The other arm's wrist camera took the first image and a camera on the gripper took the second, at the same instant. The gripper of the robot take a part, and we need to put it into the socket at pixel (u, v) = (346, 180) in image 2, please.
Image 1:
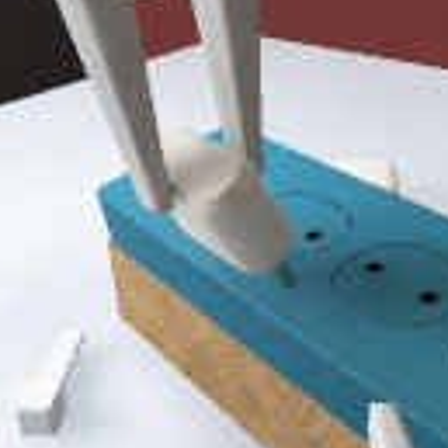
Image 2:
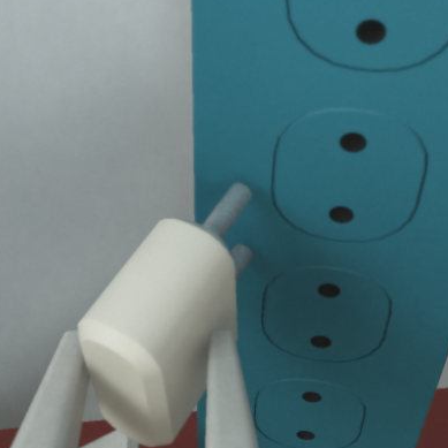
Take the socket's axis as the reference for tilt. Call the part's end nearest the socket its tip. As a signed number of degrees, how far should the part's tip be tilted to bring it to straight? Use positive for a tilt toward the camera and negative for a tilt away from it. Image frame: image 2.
-5°
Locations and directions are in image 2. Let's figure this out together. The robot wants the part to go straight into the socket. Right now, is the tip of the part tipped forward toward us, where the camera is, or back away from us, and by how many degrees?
Forward toward us, 5 degrees.
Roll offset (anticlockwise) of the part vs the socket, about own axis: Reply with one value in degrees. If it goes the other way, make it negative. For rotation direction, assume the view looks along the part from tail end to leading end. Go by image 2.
1
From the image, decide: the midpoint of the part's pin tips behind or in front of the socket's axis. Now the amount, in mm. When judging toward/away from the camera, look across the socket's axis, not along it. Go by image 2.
behind, 13.3 mm
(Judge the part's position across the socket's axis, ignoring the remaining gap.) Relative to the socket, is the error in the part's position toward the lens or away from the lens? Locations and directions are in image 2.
Away from the lens
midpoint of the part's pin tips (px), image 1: (266, 267)
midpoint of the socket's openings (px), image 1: (292, 223)
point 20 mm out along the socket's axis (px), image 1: (280, 161)
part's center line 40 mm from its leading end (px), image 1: (192, 169)
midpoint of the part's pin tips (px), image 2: (244, 221)
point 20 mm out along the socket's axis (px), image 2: (341, 262)
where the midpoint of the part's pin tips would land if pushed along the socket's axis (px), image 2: (245, 215)
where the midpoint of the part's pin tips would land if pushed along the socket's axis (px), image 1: (267, 271)
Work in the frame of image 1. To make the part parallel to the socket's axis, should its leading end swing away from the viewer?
no
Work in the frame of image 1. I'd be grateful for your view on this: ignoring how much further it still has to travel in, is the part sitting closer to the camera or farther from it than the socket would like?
closer
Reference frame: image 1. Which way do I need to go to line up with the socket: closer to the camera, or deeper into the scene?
Deeper into the scene.
